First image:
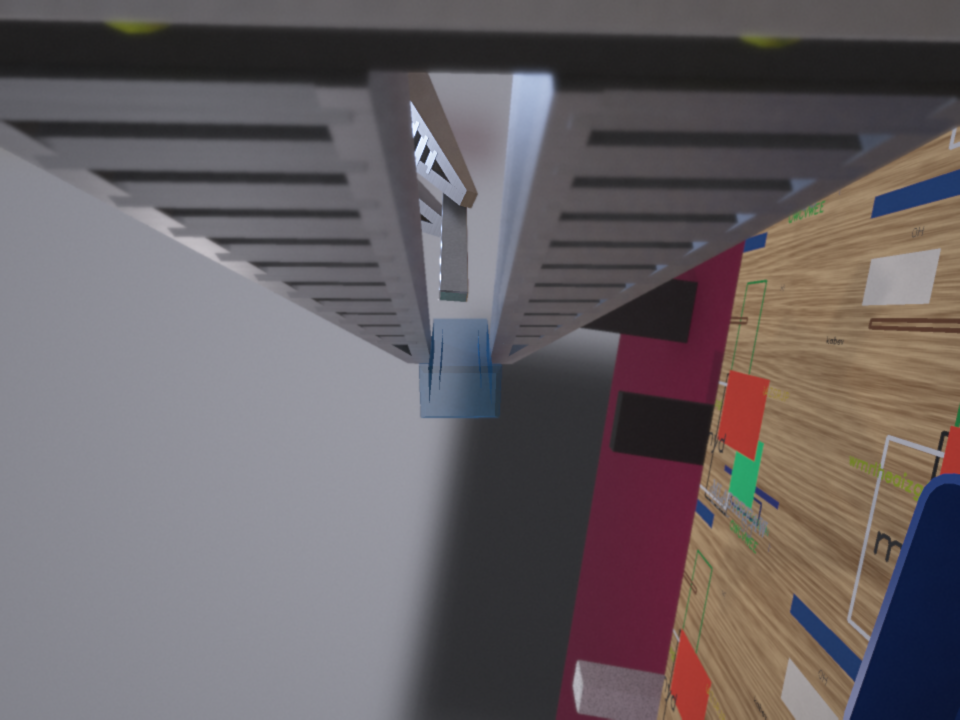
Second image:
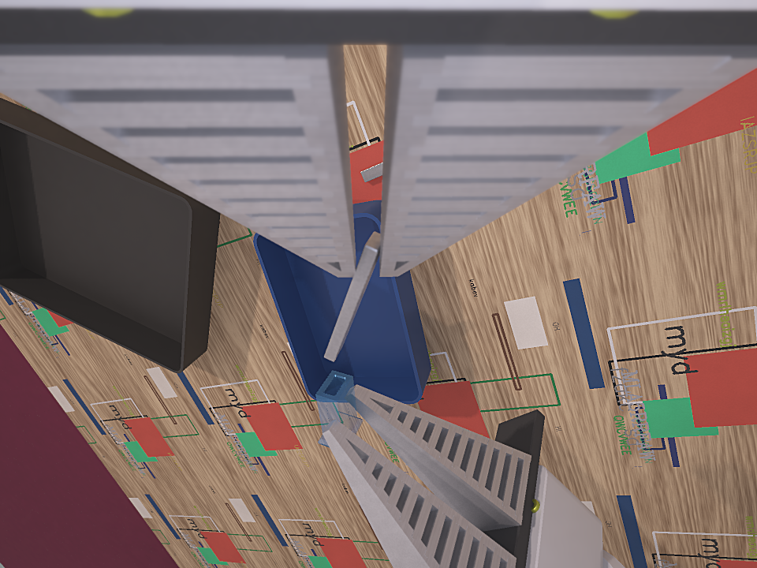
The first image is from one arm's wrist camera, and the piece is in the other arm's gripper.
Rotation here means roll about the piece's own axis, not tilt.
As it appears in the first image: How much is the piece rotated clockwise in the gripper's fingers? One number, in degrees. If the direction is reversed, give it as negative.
-20
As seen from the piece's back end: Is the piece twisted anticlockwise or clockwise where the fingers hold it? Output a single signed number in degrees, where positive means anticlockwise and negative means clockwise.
-20
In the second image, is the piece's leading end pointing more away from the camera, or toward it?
Away
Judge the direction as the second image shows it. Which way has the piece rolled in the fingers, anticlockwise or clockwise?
Clockwise
